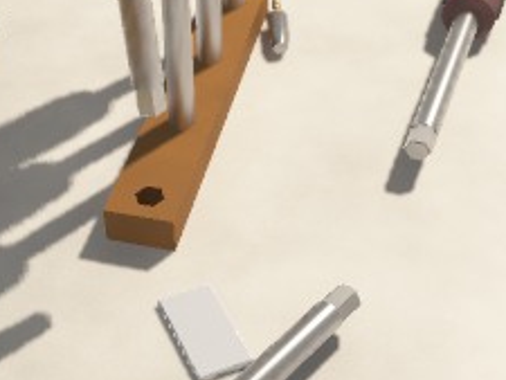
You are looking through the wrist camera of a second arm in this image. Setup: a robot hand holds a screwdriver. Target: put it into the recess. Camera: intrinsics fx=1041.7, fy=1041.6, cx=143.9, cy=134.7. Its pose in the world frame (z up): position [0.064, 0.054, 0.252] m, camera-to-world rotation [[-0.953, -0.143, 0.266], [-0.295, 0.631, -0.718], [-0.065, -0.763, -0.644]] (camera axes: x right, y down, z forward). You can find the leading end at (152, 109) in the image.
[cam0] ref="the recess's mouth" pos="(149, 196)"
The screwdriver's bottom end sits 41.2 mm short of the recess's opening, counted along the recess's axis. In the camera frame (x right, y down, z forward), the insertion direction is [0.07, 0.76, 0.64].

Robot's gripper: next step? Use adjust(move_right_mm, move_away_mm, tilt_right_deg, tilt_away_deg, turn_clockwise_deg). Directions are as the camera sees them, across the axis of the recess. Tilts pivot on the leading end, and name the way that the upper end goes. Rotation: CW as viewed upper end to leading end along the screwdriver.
adjust(-2.9, 5.8, 4, -4, 0)

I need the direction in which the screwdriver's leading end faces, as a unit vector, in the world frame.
[-0.09, 0.05, -0.99]

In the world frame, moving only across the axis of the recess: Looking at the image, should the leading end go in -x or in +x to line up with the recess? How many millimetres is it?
4.7 mm +x

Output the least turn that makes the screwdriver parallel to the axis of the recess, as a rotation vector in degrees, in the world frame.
[-3, -5, 0]

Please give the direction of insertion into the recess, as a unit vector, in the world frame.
[0.00, 0.00, -1.00]

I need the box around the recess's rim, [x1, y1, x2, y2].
[135, 186, 164, 206]

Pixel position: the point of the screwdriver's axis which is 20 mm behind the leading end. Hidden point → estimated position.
(143, 53)

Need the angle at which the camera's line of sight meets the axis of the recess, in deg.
46.6

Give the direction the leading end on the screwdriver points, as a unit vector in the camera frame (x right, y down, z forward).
[0.13, 0.80, 0.58]

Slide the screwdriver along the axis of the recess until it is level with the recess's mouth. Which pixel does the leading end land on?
(159, 207)
